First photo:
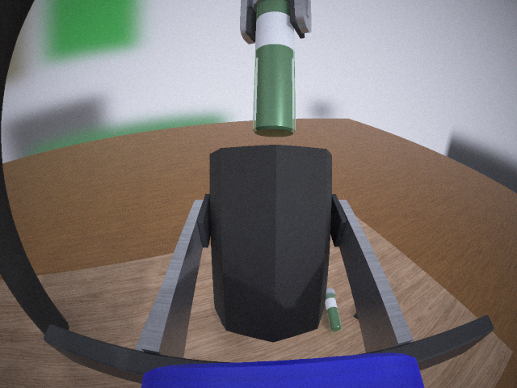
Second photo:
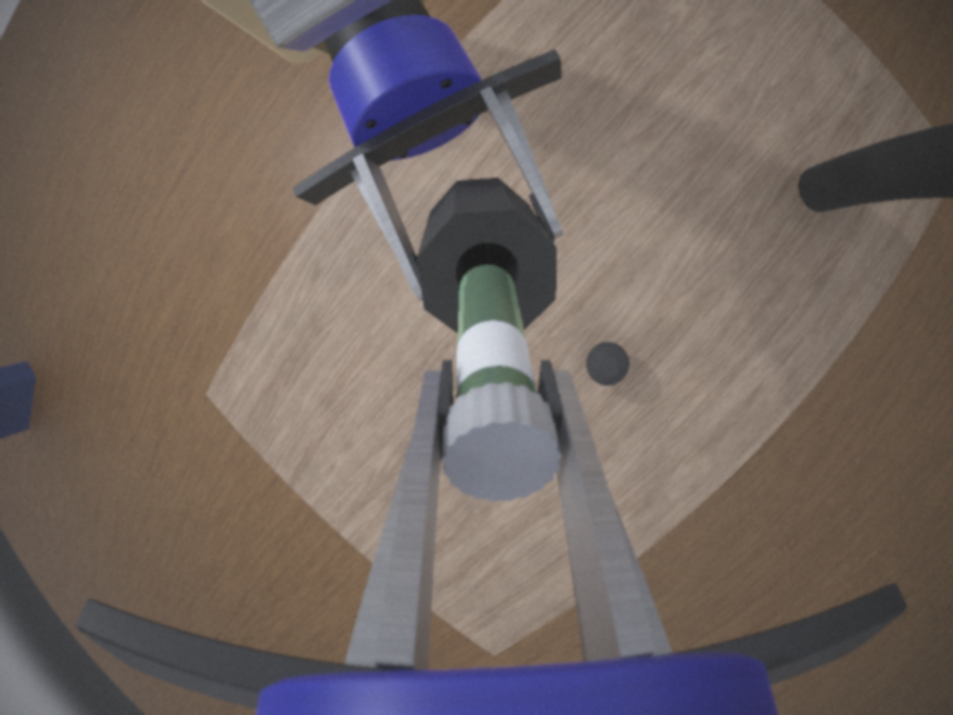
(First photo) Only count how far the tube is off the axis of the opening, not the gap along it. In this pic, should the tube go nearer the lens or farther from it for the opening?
Nearer

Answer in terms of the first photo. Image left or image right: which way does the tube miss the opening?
Image right

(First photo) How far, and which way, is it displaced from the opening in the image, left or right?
1.5 mm right
